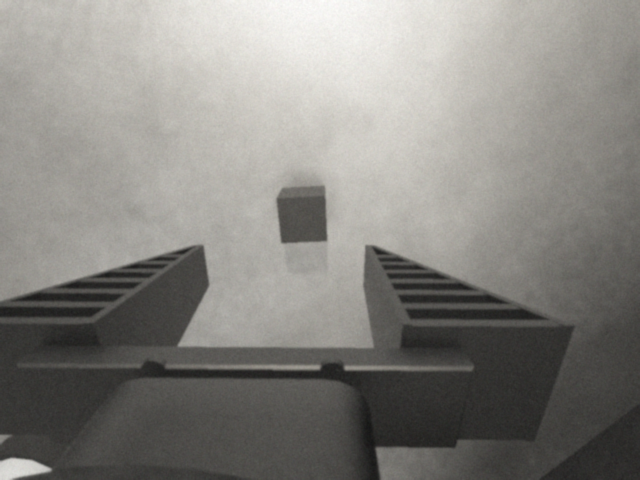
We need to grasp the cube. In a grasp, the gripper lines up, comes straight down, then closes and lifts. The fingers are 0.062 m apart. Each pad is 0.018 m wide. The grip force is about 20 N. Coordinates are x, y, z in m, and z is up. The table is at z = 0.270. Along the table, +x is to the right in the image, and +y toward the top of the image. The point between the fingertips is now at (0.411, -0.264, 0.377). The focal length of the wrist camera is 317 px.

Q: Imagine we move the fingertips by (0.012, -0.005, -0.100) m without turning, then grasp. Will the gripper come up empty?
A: No

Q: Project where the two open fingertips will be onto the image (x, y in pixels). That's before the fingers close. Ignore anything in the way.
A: (275, 208) and (364, 208)

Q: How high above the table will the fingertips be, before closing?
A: 0.006 m

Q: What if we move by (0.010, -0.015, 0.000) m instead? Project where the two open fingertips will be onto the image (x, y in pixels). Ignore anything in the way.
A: (235, 298) and (386, 299)

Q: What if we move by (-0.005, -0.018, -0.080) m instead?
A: (244, 236) and (340, 236)

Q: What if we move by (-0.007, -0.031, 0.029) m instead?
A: (168, 384) and (348, 386)

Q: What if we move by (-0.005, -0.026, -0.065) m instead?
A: (240, 256) and (340, 256)

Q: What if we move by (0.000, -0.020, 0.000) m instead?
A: (212, 308) and (361, 308)

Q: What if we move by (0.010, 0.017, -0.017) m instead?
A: (238, 211) and (384, 211)

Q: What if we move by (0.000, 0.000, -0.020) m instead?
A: (222, 245) and (358, 245)

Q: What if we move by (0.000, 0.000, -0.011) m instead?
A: (216, 254) and (361, 254)
